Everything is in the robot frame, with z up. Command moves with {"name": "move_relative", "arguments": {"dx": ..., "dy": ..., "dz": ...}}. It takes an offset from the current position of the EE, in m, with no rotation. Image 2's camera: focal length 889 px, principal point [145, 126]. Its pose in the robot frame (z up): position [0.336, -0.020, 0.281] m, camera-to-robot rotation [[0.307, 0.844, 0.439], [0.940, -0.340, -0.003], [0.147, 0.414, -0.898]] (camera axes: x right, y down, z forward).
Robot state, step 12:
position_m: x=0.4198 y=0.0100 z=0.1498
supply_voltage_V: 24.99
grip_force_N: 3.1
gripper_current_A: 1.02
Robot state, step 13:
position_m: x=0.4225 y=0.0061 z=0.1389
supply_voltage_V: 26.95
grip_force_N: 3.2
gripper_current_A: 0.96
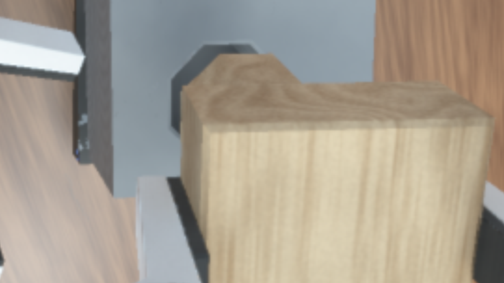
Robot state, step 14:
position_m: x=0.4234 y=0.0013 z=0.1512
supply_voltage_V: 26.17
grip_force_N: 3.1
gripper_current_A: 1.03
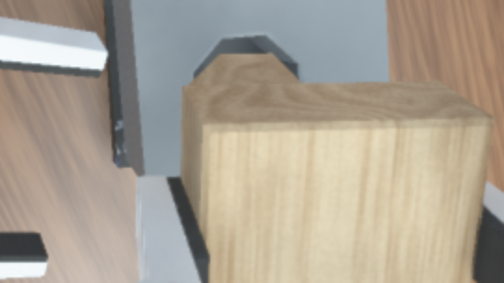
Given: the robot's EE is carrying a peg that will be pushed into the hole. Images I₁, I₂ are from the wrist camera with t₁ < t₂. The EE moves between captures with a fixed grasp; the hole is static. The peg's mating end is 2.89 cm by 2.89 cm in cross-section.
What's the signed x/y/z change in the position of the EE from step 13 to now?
x=0.0009 y=-0.0048 z=0.0123
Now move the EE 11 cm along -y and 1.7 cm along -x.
{"name": "move_relative", "arguments": {"dx": -0.0170, "dy": -0.1100, "dz": 0.0000}}
